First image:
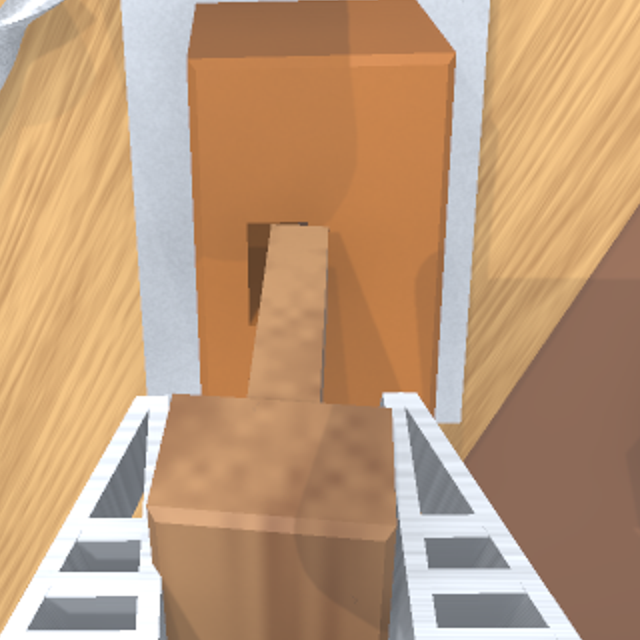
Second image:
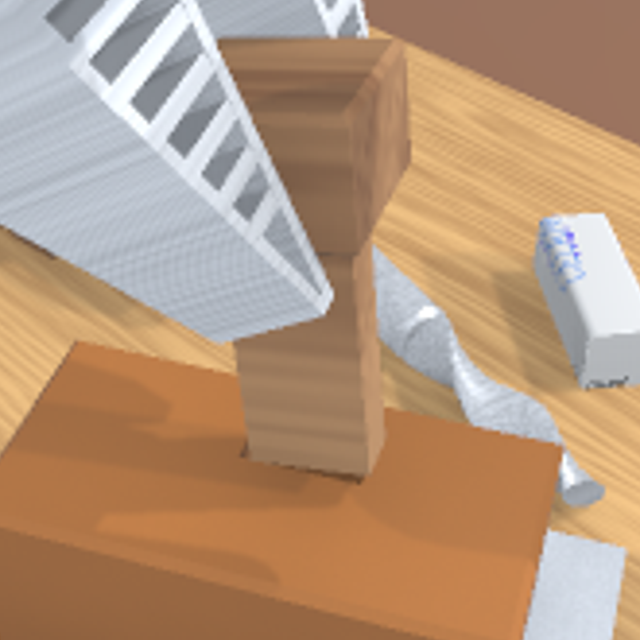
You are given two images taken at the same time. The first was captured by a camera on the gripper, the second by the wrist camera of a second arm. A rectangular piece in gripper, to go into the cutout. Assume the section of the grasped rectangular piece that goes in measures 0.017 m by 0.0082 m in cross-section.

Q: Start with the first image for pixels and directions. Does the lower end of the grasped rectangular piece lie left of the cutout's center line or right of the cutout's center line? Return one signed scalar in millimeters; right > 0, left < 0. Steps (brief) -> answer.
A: Tip at [299, 272], cutout at [278, 274]
Gap along the axis ≈ 3.5 mm
Pushed straight in, it lands at [298, 261]
Its miss has a component of 21.6 px right
Scale that way ≈ 6.56 px/mm
Offset = 21.6 / 6.56 = 3.3 mm
Answer: 3.3
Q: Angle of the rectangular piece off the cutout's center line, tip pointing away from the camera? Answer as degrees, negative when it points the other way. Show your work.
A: If it were straight, the rectangular piece would be seen about 30° from end-on
It's seen about 37° from end-on
Its tail end leans 37 - 30 = 7° farther from the camera, so its tip points closer to the camera
Answer: -7
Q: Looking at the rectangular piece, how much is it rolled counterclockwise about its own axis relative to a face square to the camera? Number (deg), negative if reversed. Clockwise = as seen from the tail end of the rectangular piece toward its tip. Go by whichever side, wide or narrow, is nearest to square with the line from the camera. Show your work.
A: Across its tip, its midline runs from [272, 271] to [327, 274]
Square to the camera, that would run from [272, 269] to [327, 275]
So it's rolled about 4° counterclockwise
Answer: 4
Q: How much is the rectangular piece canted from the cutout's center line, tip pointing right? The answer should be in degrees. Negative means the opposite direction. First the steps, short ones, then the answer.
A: Tip at [299, 272]
50 mm back along its center line: [273, 568]
If it were straight, that would be at [331, 521]
The difference has a component of 62.7 px left
At about 9.84 px/mm, that's 62.7 / 9.84 = 6.4 mm
Its tail end leans asin(6.4 / 50) = 7° that way, so its tip points right
Answer: 7
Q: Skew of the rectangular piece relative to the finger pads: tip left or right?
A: right
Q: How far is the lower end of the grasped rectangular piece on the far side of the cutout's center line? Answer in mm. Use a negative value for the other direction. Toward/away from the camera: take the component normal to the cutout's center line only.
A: -2.0
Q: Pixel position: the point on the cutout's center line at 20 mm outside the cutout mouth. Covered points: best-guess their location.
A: [284, 349]
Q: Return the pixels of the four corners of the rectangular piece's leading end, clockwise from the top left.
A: [271, 224], [328, 226], [326, 318], [272, 316]
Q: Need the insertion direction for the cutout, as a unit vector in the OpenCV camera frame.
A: [0.02, -0.35, 0.94]
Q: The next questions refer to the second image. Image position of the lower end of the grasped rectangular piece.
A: [318, 449]
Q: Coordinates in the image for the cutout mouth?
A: [309, 448]
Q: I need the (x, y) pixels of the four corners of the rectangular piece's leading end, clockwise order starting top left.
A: [270, 425], [385, 439], [369, 476], [250, 460]
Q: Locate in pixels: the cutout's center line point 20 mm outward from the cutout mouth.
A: [309, 342]
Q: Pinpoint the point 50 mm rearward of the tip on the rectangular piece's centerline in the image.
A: [280, 107]
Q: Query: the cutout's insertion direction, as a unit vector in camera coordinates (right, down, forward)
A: [0.02, 0.71, 0.71]
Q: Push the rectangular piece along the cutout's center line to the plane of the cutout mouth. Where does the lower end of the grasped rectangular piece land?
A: [318, 467]
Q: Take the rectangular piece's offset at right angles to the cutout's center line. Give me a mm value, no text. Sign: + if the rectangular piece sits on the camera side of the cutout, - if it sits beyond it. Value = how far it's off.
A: 3.6
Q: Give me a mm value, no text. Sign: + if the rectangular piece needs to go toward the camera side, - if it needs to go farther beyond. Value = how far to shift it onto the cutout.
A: -3.6
